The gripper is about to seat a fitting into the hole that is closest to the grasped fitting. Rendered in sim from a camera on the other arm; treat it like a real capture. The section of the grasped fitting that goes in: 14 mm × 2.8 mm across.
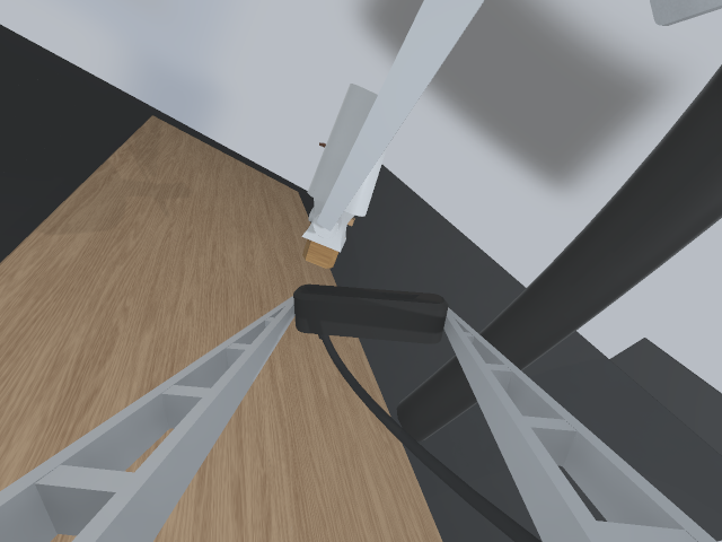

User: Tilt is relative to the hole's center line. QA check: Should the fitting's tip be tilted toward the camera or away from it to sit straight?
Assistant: The tip should be tilted 7° toward the camera.
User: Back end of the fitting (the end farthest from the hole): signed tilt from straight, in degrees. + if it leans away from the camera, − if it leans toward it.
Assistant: -7°
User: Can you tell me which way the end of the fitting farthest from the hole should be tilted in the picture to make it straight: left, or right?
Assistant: Left
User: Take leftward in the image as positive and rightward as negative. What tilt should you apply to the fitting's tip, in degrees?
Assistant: -18°
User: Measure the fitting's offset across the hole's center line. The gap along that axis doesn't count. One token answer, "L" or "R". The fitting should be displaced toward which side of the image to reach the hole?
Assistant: R
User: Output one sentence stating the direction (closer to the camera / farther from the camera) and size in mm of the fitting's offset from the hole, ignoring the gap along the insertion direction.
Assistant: The fitting is 4.0 mm farther from the camera.
